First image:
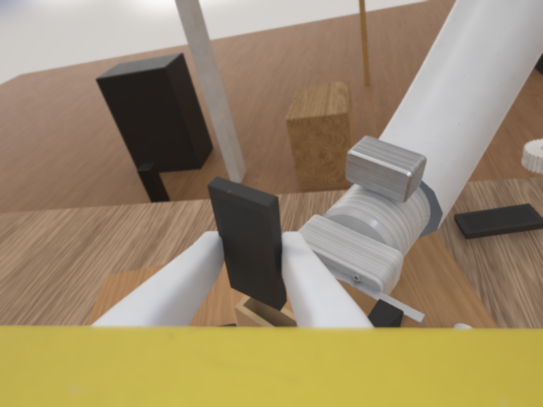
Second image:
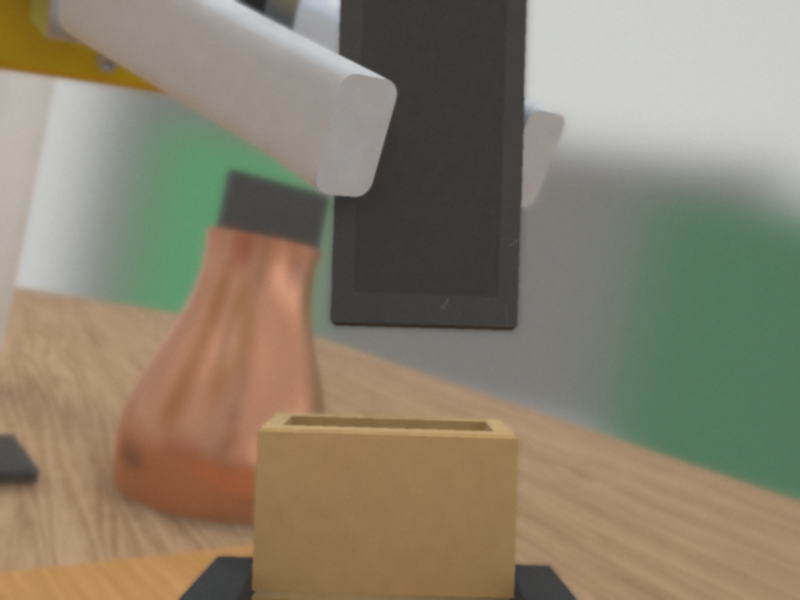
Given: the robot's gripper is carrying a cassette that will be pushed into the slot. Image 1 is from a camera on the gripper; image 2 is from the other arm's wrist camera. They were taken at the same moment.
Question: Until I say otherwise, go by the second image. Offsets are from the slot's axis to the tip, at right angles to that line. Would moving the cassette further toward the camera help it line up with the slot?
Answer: Yes
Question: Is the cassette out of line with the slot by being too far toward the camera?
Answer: No
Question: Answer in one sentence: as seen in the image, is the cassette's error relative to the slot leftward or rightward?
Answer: Its error is rightward.
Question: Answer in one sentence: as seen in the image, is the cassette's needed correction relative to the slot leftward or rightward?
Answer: Its needed correction is leftward.
